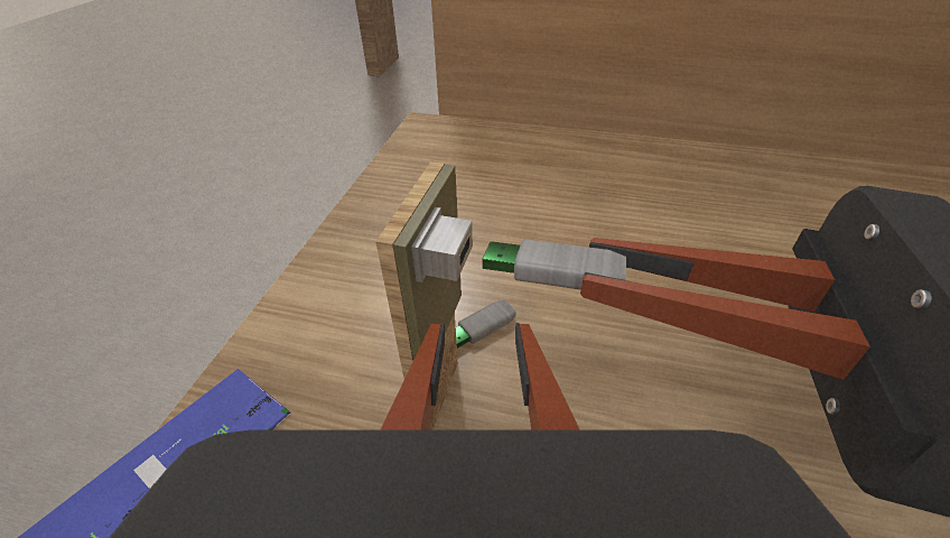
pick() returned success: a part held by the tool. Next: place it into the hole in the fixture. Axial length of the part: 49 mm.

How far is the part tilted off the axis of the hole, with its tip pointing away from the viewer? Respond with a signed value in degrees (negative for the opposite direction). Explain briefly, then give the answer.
If it were straight, the part would be seen about 79° from end-on
It's seen about 78° from end-on
Its rear end leans 79 - 78 = 1° toward the viewer, so its tip points away from the viewer
Final answer: +1

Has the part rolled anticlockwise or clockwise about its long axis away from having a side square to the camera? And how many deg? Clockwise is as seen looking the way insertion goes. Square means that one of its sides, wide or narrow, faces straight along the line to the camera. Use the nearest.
35° anticlockwise

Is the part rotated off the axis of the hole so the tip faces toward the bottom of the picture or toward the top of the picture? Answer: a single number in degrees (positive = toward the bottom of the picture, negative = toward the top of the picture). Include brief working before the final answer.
Tip at (486, 254)
30 mm back along its center line: (569, 265)
If it were straight, that would be at (568, 269)
The difference has a component of 3.4 px toward the top of the picture
At about 2.85 px/mm, that's 3.4 / 2.85 = 1.2 mm
Its rear end leans asin(1.2 / 30) = 2° that way, so its tip points toward the bottom of the picture
Final answer: +2
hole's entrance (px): (465, 250)
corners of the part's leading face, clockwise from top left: (490, 240), (490, 250), (482, 269), (481, 258)
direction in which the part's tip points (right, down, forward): [-0.97, -0.14, 0.21]
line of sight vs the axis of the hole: 76°
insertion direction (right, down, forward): [-0.96, -0.18, 0.20]
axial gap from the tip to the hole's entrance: 8.0 mm
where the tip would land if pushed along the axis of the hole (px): (465, 250)
